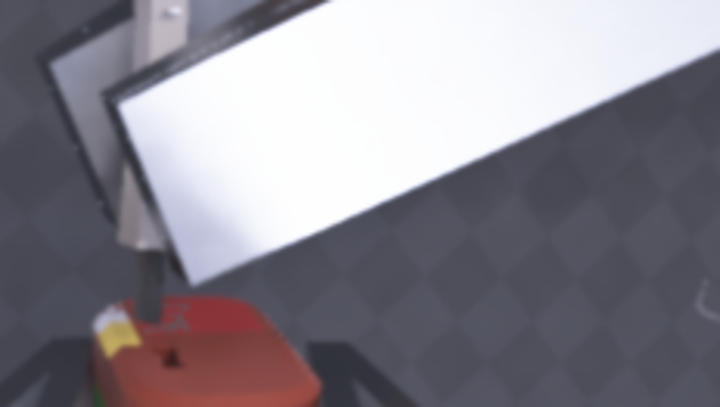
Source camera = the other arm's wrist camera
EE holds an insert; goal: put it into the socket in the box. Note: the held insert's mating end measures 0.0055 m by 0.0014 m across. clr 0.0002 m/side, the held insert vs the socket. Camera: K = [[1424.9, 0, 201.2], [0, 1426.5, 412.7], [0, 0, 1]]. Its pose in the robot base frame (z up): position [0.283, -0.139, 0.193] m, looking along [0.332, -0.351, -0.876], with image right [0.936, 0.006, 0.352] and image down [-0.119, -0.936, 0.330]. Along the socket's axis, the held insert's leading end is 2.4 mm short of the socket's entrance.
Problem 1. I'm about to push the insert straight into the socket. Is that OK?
No. Swing the insert's rear end 12° to the near side, pivoting on its tip. Roll it 3° clockwise, as seen from its rear end. Shift the insert 2.0 mm right and 2.2 mm to the near side. Then slide it straight in.

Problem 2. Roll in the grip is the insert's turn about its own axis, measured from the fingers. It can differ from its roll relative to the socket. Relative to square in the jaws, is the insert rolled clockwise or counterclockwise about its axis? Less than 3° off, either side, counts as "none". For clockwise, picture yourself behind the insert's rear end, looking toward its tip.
Clockwise

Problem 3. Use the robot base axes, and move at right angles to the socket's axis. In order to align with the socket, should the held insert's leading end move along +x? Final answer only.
Yes

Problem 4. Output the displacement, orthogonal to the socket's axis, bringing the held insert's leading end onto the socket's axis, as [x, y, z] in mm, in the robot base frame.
[1.1, -0.1, 2.7]

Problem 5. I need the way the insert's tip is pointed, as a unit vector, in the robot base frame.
[-0.11, -0.98, 0.16]
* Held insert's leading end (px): (147, 321)
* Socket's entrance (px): (168, 356)
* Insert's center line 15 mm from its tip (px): (154, 149)
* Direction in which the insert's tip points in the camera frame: [-0.05, 0.98, 0.17]
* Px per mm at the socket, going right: 11.4
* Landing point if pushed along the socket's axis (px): (146, 347)
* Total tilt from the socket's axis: 12°
